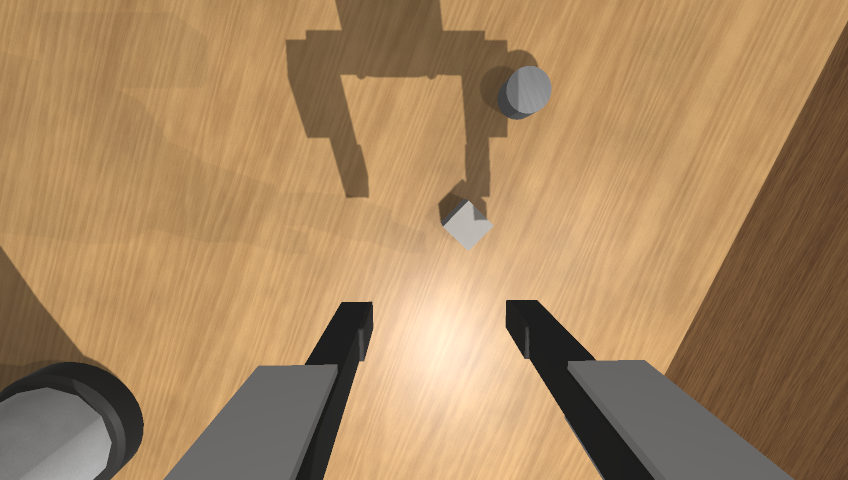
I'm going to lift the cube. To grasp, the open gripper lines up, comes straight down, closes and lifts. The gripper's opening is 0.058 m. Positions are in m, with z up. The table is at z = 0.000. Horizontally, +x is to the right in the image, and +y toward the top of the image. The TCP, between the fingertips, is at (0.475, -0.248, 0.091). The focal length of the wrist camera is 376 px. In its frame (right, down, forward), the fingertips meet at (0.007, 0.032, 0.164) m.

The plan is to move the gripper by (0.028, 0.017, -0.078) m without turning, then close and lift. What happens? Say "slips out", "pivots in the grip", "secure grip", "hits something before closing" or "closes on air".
slips out

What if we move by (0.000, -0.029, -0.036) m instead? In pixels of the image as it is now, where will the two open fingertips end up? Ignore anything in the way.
(381, 342) and (488, 341)

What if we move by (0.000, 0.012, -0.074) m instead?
(385, 254) and (478, 253)

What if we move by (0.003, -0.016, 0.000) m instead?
(380, 350) and (510, 348)
